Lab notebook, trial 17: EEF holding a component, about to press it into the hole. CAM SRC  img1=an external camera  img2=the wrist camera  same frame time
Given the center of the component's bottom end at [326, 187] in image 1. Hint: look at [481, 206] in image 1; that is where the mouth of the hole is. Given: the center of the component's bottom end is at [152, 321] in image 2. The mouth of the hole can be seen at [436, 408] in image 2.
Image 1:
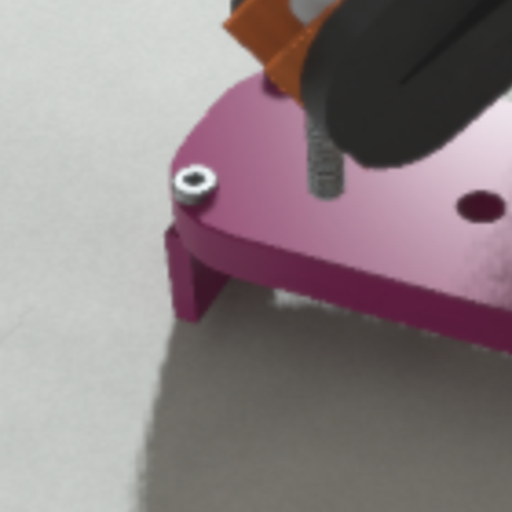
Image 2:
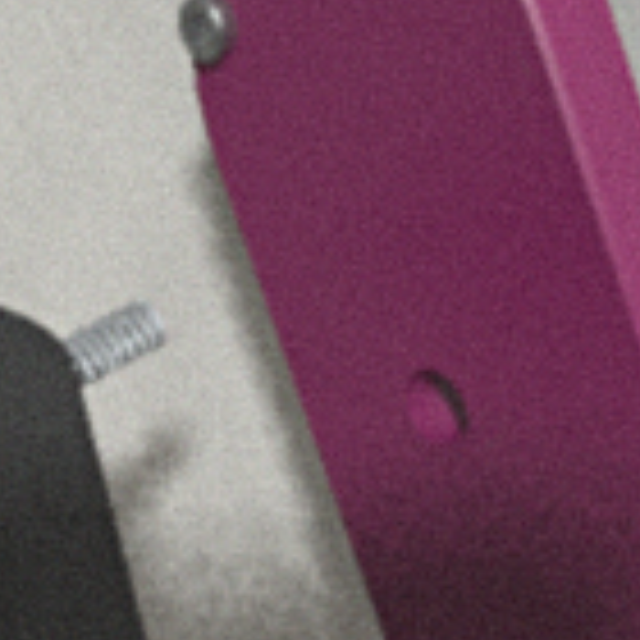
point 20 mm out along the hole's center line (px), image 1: [482, 57]
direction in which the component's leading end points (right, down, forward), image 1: [-0.06, 0.63, 0.78]
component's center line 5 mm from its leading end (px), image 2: [94, 352]
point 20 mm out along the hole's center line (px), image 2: [204, 516]
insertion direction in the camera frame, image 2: [0.85, -0.34, 0.40]
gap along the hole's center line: 9.9 mm
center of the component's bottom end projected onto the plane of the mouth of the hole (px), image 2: [258, 278]
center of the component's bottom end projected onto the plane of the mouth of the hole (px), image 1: [330, 259]
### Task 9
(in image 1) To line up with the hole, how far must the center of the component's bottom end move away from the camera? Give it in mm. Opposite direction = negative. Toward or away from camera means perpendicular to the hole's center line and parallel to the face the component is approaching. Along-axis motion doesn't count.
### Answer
7.9
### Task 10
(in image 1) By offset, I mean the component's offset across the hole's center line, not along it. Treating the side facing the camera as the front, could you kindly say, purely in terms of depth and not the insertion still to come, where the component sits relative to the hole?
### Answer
In front of it
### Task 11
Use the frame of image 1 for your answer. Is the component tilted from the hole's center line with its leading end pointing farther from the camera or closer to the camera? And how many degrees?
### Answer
farther, 10°
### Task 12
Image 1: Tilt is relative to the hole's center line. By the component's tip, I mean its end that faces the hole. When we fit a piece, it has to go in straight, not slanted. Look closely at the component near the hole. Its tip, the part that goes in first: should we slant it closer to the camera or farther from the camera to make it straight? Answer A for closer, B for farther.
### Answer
A
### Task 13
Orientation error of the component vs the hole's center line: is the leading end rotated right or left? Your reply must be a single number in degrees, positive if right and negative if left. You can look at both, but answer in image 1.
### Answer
-2
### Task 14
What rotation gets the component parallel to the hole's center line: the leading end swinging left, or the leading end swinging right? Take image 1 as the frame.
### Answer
right
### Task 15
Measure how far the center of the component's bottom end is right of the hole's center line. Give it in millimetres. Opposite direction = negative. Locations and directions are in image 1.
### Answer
-16.0
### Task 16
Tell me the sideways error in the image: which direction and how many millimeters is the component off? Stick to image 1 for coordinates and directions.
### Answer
Left, 16.0 mm
